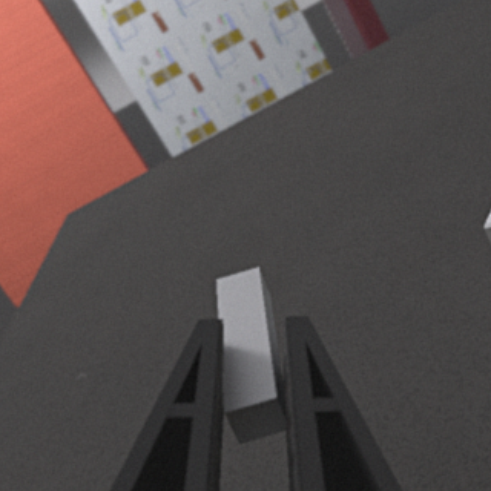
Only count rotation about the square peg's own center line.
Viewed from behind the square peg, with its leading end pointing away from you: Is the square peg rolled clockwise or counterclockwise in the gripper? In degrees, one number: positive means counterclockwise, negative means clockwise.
16
